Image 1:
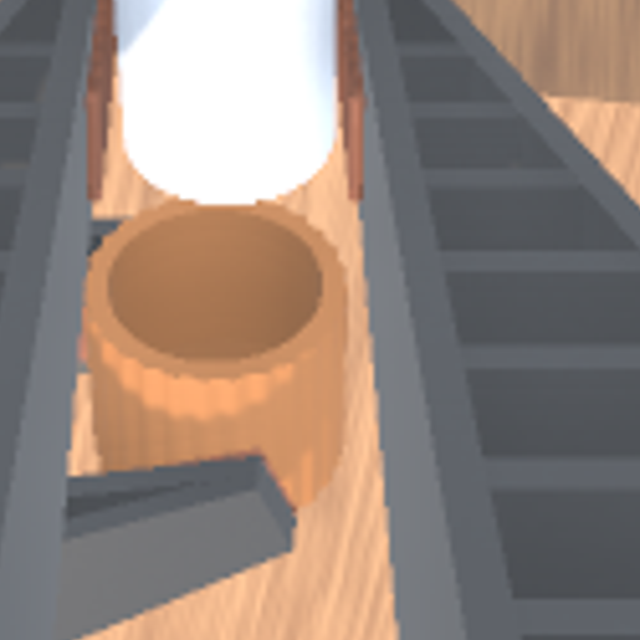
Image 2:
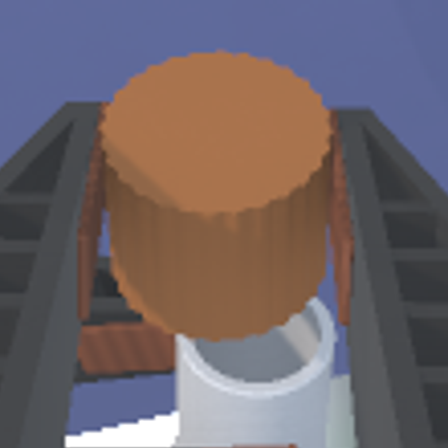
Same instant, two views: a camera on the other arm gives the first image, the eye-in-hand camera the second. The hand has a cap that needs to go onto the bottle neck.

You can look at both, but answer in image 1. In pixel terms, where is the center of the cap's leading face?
(215, 283)
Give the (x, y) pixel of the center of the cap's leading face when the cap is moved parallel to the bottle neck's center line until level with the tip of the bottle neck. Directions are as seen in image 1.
(210, 167)
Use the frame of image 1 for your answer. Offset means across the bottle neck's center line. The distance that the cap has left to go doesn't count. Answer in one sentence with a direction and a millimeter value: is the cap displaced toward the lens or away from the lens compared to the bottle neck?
It is displaced 3.9 mm toward the lens.
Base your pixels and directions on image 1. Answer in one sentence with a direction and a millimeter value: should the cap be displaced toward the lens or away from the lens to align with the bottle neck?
It should be displaced 3.9 mm away from the lens.
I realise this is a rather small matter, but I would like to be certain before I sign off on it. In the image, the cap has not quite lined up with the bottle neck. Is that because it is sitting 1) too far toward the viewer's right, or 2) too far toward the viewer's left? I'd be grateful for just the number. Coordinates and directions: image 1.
2
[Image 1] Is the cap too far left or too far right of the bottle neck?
left
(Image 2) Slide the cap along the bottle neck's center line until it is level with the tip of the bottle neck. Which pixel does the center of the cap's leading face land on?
(217, 338)
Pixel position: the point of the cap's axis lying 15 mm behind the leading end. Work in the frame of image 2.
(216, 151)
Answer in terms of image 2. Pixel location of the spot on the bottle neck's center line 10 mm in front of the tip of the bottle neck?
(259, 268)
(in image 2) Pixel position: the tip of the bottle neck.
(256, 331)
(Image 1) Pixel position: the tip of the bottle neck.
(229, 132)
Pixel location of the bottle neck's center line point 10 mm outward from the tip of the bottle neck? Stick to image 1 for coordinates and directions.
(233, 223)
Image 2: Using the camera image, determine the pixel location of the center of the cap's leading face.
(219, 257)
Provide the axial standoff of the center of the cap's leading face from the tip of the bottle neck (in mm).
12.8 mm
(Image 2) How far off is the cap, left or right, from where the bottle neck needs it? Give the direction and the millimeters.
4.1 mm left
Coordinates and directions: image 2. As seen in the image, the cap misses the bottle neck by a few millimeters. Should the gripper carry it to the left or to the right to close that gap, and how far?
To the right, 4.1 mm
